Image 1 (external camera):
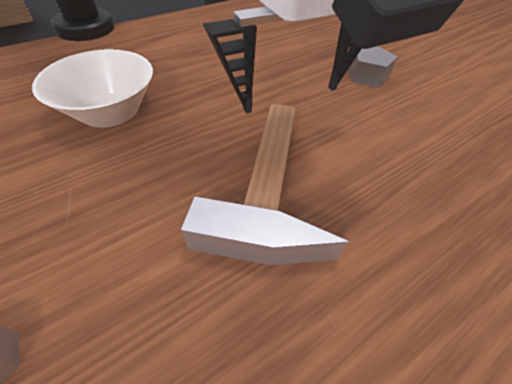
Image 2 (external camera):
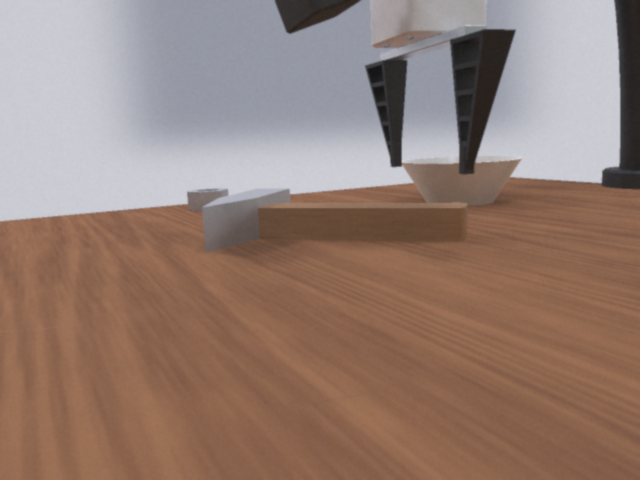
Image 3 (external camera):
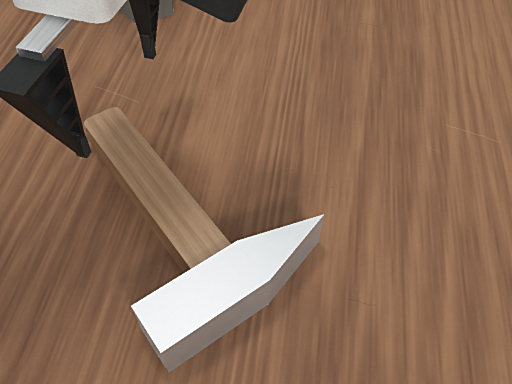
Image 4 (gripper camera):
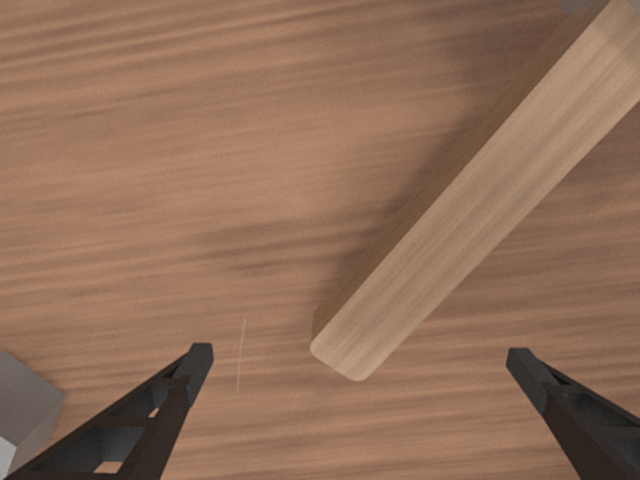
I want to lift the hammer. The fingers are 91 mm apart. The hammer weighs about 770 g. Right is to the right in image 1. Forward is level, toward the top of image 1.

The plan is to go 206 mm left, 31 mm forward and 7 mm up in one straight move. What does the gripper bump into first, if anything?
Nothing
